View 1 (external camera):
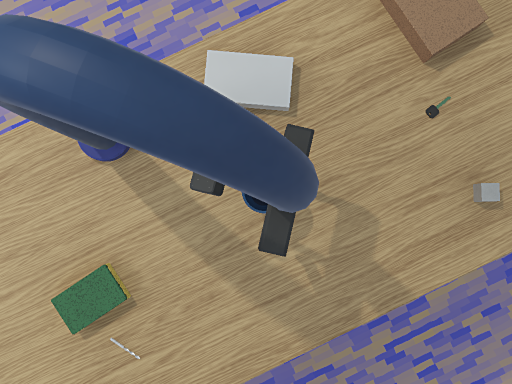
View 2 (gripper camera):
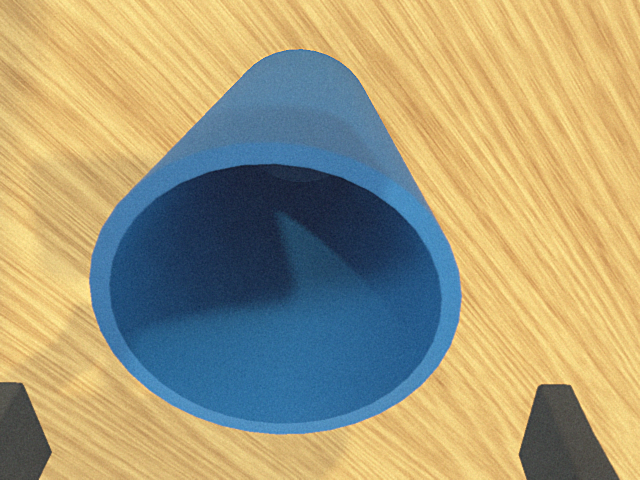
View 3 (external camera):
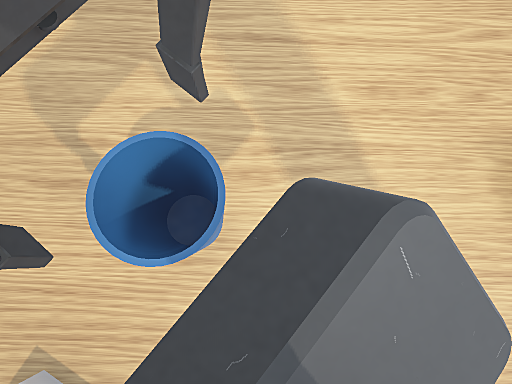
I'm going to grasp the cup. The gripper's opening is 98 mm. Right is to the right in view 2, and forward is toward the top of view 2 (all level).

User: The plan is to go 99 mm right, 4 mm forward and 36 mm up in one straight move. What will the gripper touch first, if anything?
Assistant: Nothing
